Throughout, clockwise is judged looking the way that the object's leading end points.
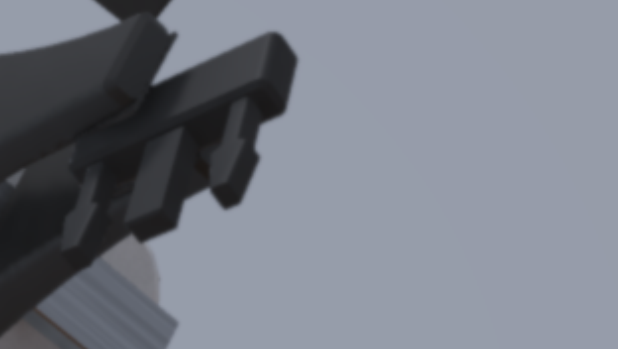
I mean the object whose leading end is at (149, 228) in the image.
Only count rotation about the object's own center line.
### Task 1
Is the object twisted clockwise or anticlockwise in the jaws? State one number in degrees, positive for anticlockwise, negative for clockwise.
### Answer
13
